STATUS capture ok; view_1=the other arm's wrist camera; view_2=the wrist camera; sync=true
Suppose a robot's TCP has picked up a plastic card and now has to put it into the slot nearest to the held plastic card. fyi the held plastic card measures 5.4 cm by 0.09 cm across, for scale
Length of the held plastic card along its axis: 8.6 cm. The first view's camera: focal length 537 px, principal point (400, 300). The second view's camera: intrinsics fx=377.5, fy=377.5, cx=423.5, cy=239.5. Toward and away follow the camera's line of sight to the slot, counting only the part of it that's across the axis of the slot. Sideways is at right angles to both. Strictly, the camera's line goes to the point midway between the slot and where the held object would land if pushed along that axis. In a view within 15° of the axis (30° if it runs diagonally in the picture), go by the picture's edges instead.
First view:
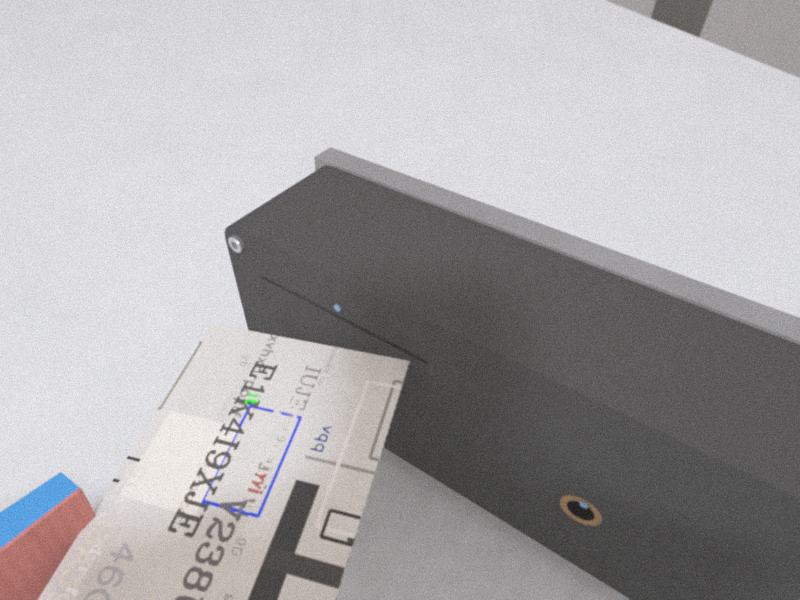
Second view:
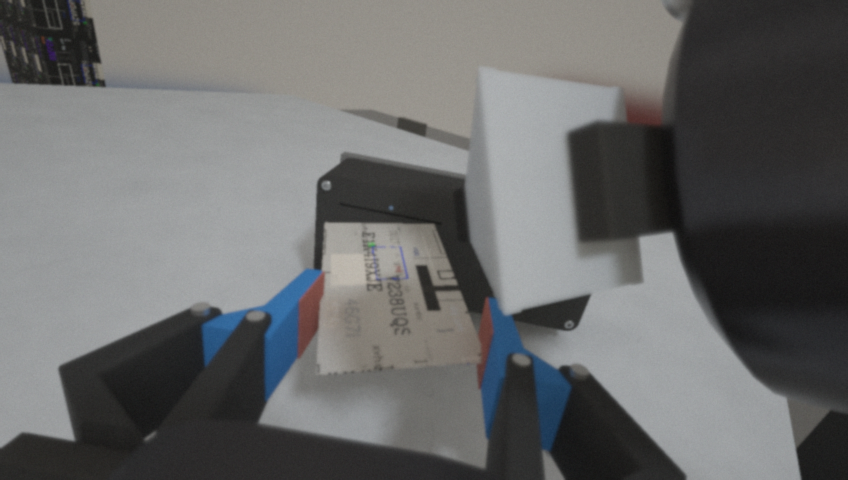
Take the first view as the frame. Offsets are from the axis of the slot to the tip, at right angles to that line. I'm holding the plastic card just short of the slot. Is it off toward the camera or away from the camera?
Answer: It's off away from the camera.

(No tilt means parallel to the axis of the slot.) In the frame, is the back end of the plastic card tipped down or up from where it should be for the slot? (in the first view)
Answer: down

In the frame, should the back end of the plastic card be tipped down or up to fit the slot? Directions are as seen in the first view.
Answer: up

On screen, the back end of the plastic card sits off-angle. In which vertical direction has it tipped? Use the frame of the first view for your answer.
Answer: Down

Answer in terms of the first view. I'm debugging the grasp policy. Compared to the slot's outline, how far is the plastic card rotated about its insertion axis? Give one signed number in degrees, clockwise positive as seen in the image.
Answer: -2°

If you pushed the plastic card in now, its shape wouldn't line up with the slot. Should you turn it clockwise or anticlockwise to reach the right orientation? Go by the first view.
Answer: Turn it clockwise.

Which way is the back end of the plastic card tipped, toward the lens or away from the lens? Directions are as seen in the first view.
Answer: Toward the lens
